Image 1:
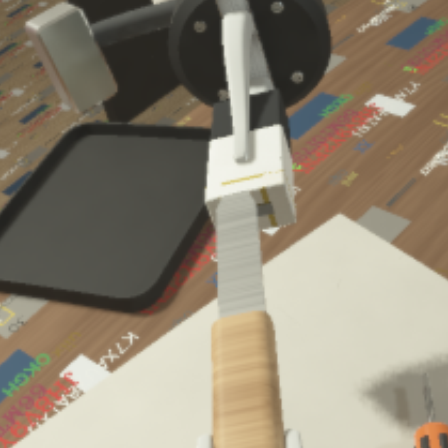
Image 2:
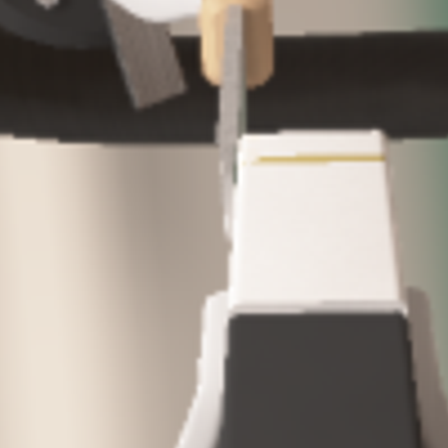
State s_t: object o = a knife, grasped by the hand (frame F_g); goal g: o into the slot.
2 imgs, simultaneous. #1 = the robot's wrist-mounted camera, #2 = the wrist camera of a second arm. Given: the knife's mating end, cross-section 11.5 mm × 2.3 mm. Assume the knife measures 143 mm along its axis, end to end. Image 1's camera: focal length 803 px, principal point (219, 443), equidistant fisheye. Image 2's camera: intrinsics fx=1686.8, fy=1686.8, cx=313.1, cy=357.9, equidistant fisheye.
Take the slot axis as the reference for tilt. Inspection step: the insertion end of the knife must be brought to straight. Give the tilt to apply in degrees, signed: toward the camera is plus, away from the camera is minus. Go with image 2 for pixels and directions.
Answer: -3°
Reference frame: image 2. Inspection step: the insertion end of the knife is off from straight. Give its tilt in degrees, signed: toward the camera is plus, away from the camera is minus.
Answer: 3°
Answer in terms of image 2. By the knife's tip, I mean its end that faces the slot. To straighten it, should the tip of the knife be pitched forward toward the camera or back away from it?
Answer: The tip should be pitched back away from the camera.
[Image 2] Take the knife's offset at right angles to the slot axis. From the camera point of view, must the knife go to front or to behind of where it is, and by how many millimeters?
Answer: To behind, 2 mm
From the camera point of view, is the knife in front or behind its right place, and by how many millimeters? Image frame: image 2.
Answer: In front, 2 mm
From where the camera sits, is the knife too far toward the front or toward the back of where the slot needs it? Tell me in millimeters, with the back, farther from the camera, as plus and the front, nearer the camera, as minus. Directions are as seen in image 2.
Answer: -2 mm
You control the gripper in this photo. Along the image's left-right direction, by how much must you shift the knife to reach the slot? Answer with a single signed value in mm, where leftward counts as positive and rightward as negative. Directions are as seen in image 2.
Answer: -9 mm
